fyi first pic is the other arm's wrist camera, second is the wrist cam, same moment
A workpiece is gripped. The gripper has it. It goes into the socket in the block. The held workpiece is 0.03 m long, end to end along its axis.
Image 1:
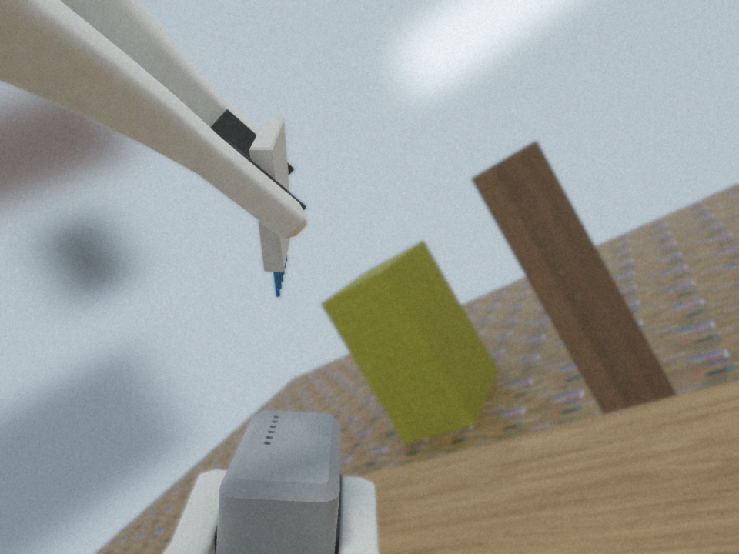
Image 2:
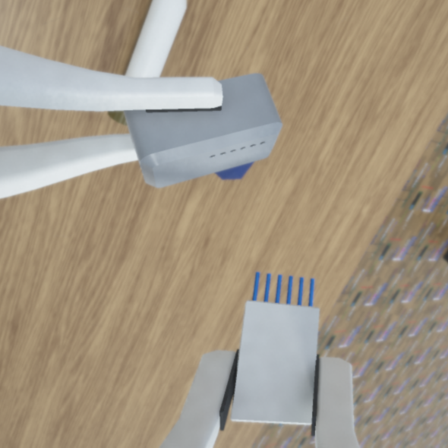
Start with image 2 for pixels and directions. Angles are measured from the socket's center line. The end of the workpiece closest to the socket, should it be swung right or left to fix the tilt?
It should be swung left.
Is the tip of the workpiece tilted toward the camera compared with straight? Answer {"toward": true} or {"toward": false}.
{"toward": false}
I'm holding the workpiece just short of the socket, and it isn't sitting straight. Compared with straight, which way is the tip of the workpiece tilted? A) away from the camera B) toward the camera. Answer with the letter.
A
